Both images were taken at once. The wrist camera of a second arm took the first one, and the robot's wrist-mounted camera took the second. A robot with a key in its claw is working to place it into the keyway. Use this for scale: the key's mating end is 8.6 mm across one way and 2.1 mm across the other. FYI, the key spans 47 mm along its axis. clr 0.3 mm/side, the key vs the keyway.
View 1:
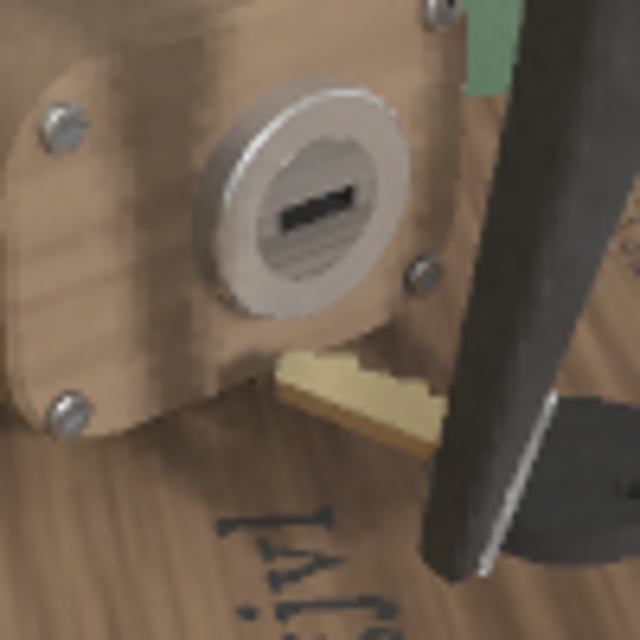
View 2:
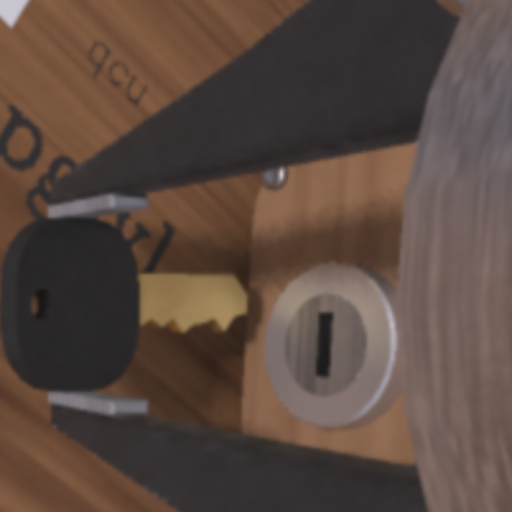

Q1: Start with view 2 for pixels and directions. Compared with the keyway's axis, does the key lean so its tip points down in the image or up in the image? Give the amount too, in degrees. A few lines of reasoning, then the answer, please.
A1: Tip at (241, 304)
30 mm back along its center line: (101, 304)
If it were straight, that would be at (81, 286)
The difference has a component of 16.5 px down in the image
At about 7.25 px/mm, that's 16.5 / 7.25 = 2.3 mm
Its back end leans asin(2.3 / 30) = 4° that way, so its tip points up in the image
Answer: up, 4°
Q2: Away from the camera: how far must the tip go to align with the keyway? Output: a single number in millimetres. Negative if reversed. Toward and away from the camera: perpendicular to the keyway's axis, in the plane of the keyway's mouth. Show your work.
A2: View 2: tip at (241, 304), keyway at (324, 344)
View 1: tip at (288, 363), keyway at (317, 208)
Let g be the gap along the axis, d the offset away from view 2's camera, and s the offset downward in view 2
s ≈ -4.5 mm
In view 2 it looks 12.3 mm out along the axis: 0.67 g + 0.74 d + 0.01 s = 12.3
In view 1 it looks 13.8 mm across the axis (down is positive): 0.81 d - 0.59 s = 13.8
Solving: g = 3.2 mm, d = 13.8 mm
Answer: -13.8
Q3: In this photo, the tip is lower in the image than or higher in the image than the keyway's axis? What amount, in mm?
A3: higher, 4.5 mm
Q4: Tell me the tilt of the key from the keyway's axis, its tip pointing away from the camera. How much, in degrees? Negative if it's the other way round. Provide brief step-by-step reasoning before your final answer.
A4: If it were straight, the key would be seen about 46° from end-on
It's seen about 38° from end-on
Its back end leans 46 - 38 = 8° toward the camera, so its tip points away from the camera
Answer: 8
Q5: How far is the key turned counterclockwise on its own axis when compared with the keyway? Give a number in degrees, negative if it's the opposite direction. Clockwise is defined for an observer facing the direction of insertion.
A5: 0
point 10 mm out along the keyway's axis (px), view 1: (387, 252)
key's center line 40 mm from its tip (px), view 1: (611, 493)
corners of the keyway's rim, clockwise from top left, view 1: (279, 210), (355, 182), (354, 207), (278, 235)
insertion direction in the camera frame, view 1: [-0.68, -0.46, 0.58]
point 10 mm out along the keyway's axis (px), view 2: (273, 339)
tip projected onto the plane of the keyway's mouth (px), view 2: (256, 306)
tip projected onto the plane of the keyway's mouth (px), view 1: (267, 349)
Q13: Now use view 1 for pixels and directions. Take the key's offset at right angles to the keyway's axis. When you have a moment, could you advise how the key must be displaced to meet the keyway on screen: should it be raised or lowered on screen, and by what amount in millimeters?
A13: Raised, 13.7 mm
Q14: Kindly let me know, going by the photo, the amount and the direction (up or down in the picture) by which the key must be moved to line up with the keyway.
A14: Up, 13.7 mm
